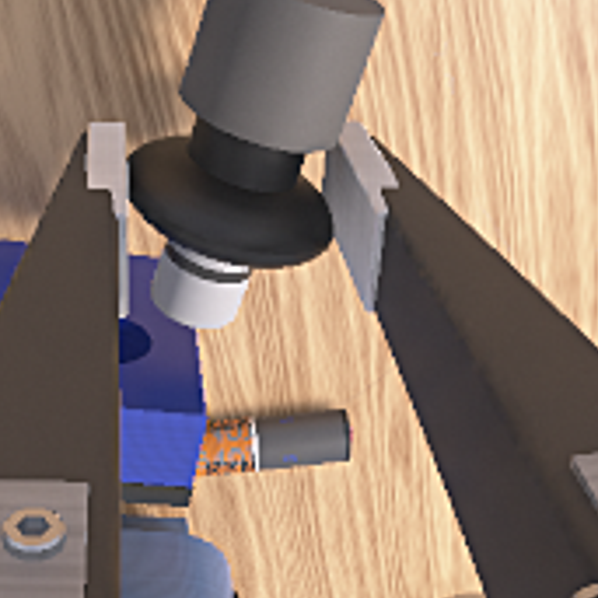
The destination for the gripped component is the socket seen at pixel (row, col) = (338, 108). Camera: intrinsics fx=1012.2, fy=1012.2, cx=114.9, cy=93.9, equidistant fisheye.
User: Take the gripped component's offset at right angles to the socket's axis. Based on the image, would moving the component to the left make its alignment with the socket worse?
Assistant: No

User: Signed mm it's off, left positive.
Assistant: -15.7 mm

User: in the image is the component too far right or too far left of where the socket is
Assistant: too far right

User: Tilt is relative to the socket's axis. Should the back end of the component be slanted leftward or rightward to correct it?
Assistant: It should be slanted leftward.

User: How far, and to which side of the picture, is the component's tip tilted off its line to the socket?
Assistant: 8° to the left

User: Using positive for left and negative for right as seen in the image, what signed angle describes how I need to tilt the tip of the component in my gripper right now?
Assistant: -8°
